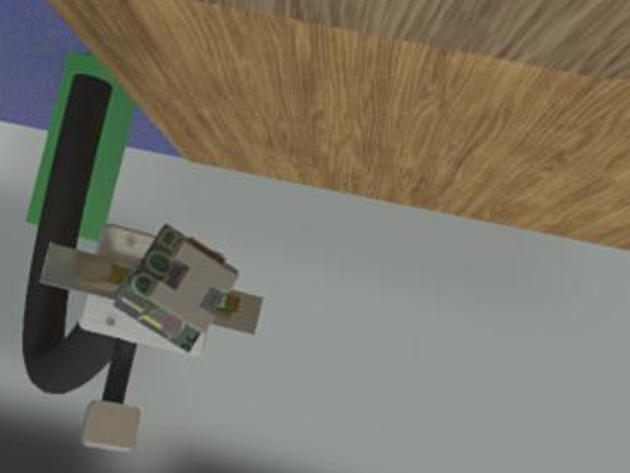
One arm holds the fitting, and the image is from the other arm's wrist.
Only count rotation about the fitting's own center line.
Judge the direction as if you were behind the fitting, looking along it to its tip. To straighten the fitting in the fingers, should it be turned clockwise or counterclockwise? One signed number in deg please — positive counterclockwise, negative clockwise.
-18

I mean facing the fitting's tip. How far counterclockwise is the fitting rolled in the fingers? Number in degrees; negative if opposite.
-18
